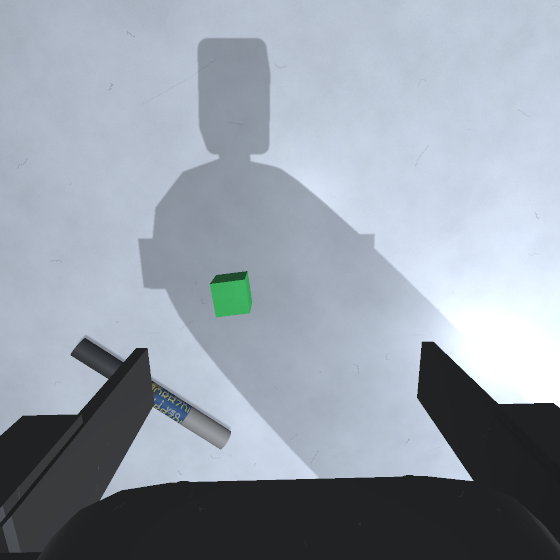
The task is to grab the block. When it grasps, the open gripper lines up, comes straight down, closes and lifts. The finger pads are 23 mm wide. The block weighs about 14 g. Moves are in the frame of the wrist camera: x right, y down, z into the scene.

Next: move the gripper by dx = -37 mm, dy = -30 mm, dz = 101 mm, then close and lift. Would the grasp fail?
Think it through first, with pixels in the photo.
Open fingertips: [151, 288] and [302, 284]
Their height above the table: 38 mm
Way in: clear.
Between the pads: nothing. They close 11 mm short of it.
Answer: Yes
